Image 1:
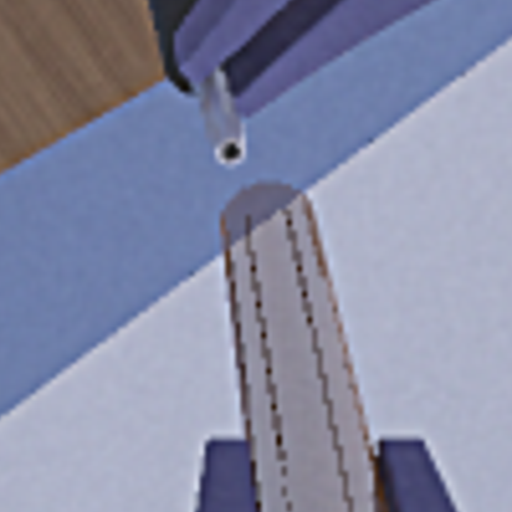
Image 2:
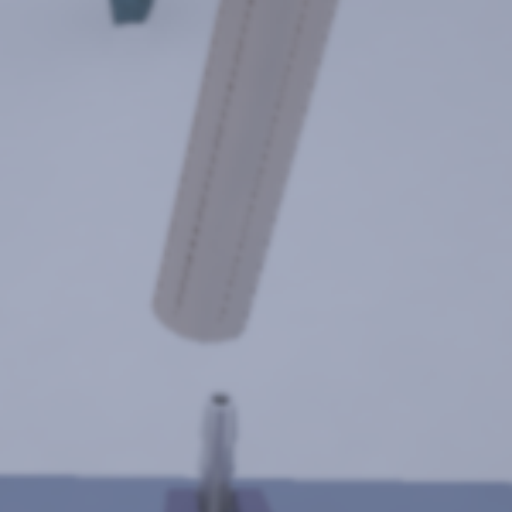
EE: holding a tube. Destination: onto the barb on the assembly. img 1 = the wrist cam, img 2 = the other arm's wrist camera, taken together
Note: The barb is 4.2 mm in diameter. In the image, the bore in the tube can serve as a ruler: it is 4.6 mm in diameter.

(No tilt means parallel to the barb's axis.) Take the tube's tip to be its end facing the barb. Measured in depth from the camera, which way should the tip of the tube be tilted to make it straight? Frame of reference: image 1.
Toward the camera
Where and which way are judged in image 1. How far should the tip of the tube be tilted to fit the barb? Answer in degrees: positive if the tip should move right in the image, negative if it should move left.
-3°
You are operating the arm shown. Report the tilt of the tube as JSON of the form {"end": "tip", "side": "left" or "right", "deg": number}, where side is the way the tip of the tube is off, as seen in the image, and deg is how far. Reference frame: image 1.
{"end": "tip", "side": "right", "deg": 3}
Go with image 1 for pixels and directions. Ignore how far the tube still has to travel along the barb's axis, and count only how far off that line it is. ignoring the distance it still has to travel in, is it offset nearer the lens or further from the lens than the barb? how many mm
further from the lens, 2.3 mm
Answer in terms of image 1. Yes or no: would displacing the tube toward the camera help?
Yes
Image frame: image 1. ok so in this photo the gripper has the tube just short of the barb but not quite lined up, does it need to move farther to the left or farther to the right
farther to the left
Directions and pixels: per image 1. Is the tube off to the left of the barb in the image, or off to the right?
It's off to the right.
